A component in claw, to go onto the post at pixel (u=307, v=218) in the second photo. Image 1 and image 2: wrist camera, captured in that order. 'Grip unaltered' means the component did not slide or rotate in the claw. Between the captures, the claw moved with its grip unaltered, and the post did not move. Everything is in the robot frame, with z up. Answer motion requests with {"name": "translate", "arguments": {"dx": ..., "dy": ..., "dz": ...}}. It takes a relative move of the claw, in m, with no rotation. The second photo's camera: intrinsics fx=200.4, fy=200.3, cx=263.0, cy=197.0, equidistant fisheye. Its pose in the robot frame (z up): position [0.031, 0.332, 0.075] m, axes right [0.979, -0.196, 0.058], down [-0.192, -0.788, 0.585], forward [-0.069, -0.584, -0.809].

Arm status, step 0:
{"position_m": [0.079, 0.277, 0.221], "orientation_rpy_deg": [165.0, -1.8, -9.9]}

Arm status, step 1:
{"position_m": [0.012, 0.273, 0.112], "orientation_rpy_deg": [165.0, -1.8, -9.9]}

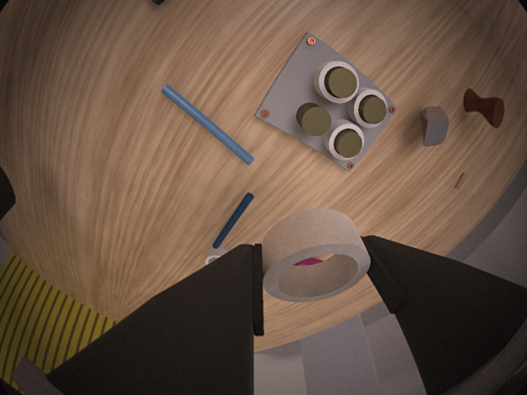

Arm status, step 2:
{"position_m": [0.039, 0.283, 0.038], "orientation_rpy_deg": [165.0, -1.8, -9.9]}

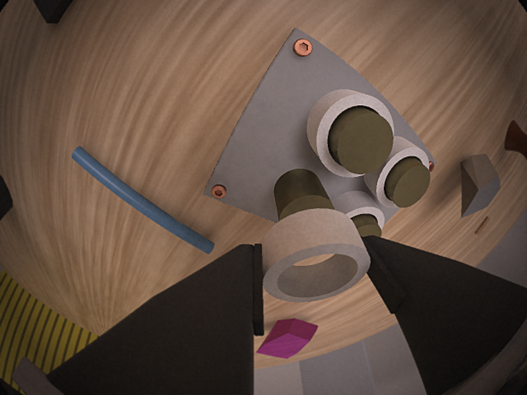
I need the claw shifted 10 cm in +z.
{"name": "translate", "arguments": {"dx": 0.000, "dy": 0.000, "dz": 0.100}}
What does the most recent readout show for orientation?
[165.0, -1.8, -9.9]
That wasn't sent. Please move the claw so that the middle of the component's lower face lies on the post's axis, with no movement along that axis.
{"name": "translate", "arguments": {"dx": 0.002, "dy": -0.001, "dz": 0.000}}
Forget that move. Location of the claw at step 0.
[0.079, 0.277, 0.221]
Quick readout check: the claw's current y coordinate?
0.283 m
